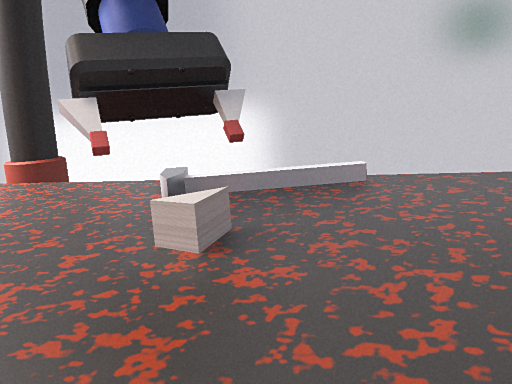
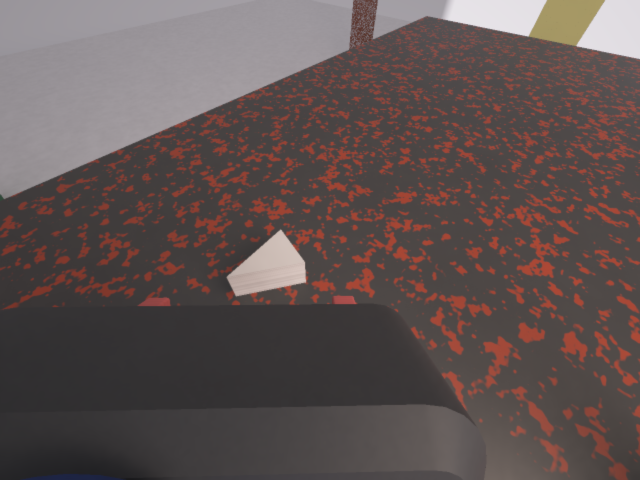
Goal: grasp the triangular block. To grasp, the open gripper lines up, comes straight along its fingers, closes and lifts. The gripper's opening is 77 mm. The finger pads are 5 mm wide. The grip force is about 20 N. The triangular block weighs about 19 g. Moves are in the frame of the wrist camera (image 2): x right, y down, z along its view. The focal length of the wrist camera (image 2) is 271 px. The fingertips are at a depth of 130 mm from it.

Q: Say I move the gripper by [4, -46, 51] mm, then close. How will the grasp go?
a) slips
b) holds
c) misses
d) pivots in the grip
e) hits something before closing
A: c

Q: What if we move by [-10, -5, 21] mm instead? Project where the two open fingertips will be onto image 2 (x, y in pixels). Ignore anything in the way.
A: [173, 287] and [312, 285]

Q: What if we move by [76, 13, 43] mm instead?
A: [328, 309] and [447, 308]

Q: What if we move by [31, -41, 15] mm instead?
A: [243, 220] and [387, 220]

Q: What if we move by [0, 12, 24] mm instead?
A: [194, 316] and [329, 314]

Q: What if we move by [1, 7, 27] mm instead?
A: [198, 306] and [332, 305]

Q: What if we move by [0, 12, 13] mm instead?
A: [184, 321] and [330, 319]
